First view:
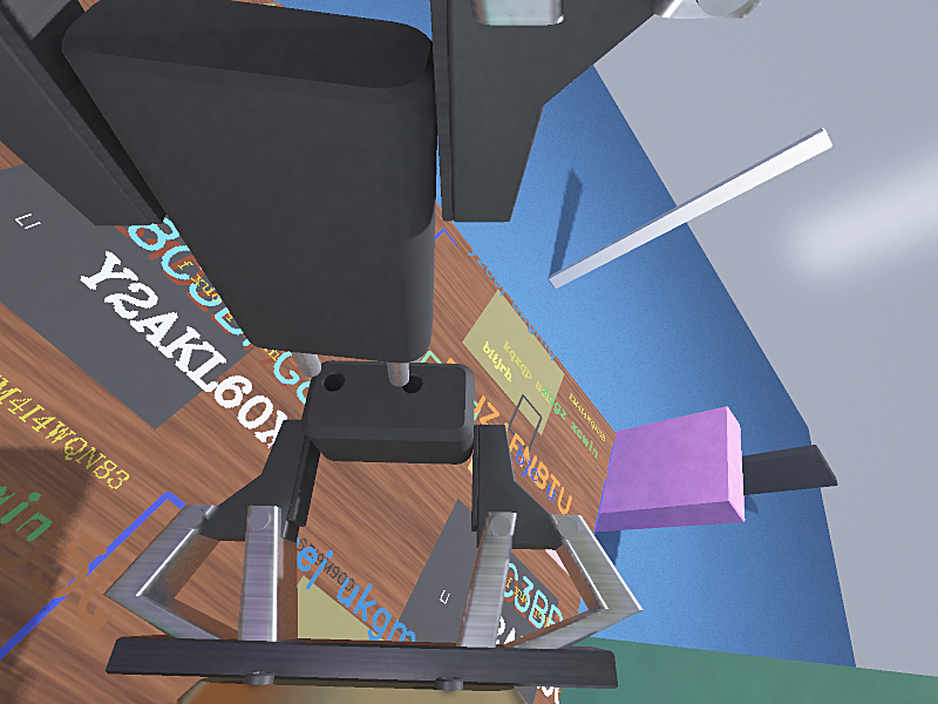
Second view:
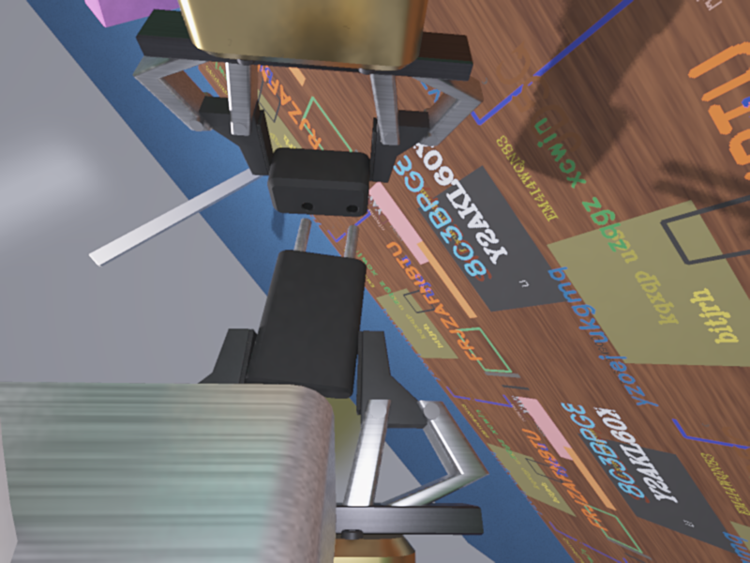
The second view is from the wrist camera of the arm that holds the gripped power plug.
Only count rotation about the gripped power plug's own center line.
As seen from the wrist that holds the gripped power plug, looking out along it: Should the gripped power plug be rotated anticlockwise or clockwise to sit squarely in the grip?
Anticlockwise

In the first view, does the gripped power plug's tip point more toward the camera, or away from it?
Away

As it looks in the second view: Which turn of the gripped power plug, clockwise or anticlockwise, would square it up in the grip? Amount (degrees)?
Anticlockwise, 5.6°
